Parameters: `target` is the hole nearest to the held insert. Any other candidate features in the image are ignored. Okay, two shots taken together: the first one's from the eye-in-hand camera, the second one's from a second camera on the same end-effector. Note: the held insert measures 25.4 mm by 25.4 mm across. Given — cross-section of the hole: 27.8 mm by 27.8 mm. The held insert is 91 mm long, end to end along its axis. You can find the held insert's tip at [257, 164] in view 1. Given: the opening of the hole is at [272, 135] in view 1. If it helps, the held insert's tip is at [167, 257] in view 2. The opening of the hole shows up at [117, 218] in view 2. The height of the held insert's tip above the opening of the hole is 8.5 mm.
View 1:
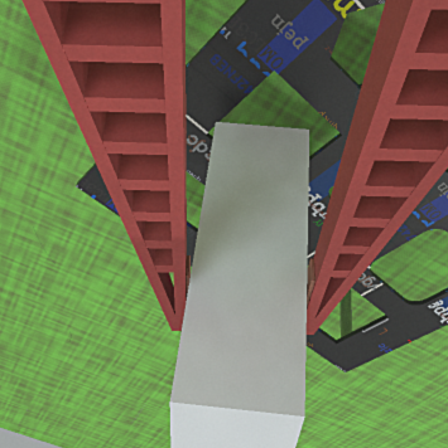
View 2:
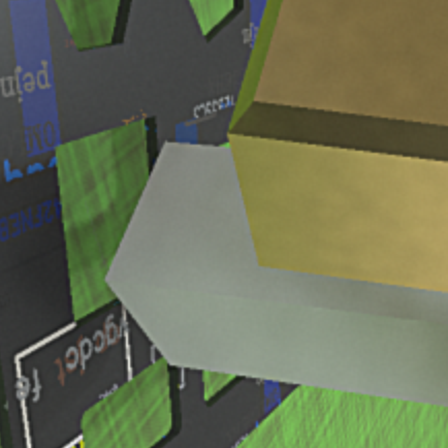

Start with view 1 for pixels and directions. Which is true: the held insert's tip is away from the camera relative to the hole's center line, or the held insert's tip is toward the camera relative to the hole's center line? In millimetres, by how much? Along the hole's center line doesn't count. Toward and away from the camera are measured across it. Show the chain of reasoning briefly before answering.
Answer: View 1: tip at [257, 164], hole at [272, 135]
View 2: tip at [167, 257], hole at [117, 218]
Let g be the gap along the axis, d the offset away from view 1's camera, and s the offset to the right in view 1
s ≈ -3.5 mm
In view 1 it looks 8.2 mm out along the axis: 0.56 g + 0.83 d + 0.01 s = 8.2
In view 2 it looks 8.1 mm out along the axis: 0.85 g + 0.45 d + 0.27 s = 8.1
Solving: g = 8.4 mm, d = 4.3 mm
Answer: away, 4.3 mm
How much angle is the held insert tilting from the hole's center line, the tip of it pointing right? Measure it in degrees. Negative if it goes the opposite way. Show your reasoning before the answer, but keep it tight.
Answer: Tip at [257, 164]
50 mm back along its center line: [246, 293]
If it were straight, that would be at [245, 293]
The difference has a component of 1.0 px right
At about 4.16 px/mm, that's 1.0 / 4.16 = 0.2 mm
Its rear end leans asin(0.2 / 50) = 0° that way
Answer: 0
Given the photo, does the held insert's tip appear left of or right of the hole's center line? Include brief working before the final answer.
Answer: Tip at [257, 164], hole at [272, 135]
Gap along the axis ≈ 8.5 mm
Pushed straight in, it lands at [259, 146]
Its miss has a component of 12.2 px left
Scale that way ≈ 3.44 px/mm
Offset = 12.2 / 3.44 = 3.5 mm
Answer: left
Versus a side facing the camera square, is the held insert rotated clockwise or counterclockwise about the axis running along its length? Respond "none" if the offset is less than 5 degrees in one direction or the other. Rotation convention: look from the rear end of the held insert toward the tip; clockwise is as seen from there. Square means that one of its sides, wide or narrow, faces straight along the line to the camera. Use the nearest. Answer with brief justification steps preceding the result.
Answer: Across its tip, its midline runs from [213, 160] to [302, 168]
Square to the camera, that would run from [213, 161] to [302, 167]
So it's rolled about 1° clockwise
Answer: none
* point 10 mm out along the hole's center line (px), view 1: [271, 156]
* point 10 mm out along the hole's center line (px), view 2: [173, 224]
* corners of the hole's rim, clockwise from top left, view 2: [54, 146], [155, 115], [167, 276], [75, 329]
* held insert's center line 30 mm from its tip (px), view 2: [345, 278]
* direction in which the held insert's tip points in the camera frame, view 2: [-0.95, -0.14, 0.26]
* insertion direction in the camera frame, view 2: [-0.95, -0.14, 0.27]
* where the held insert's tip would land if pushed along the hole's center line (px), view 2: [120, 251]
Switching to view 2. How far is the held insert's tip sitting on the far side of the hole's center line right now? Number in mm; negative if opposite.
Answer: 1.8
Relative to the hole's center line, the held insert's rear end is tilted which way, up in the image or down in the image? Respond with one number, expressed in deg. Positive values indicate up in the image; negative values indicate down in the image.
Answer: 0
